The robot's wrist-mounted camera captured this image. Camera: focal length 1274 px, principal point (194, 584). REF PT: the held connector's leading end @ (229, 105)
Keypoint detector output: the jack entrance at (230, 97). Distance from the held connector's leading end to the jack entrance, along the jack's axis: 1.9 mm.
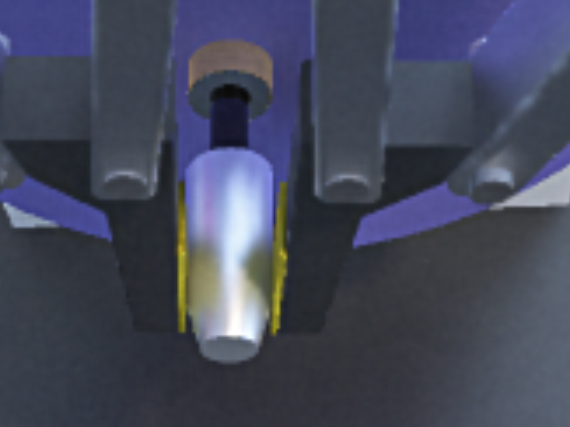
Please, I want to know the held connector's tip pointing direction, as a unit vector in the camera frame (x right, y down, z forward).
[0.01, -0.96, 0.29]

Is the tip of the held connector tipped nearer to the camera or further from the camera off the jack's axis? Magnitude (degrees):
2 deg further

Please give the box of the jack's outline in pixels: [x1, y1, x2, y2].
[209, 84, 251, 110]

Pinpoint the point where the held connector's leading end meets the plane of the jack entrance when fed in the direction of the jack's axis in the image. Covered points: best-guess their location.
(229, 94)

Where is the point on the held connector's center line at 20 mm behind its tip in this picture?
(229, 232)

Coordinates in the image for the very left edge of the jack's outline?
(209, 97)

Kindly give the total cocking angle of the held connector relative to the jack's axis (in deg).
2

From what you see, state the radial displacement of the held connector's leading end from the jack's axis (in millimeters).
0.8
